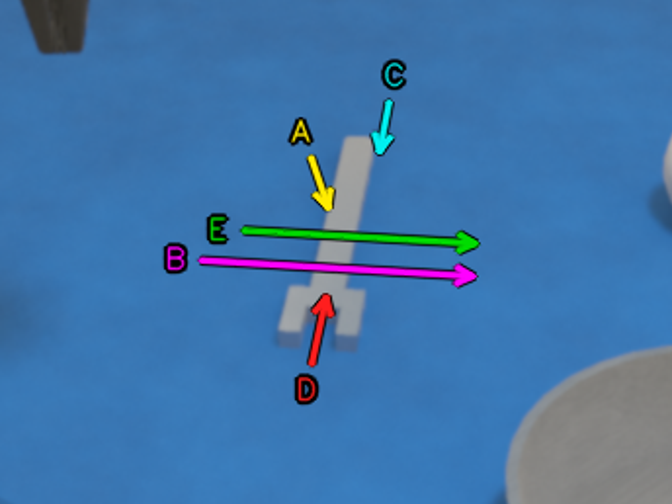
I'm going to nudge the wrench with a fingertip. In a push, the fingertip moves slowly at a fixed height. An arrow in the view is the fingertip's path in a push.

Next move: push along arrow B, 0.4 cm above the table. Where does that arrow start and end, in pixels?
From (201, 260) to (472, 276)

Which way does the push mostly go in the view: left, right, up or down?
right

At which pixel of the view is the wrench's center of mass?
(339, 241)

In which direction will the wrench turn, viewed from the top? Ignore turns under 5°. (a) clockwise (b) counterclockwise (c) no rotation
b
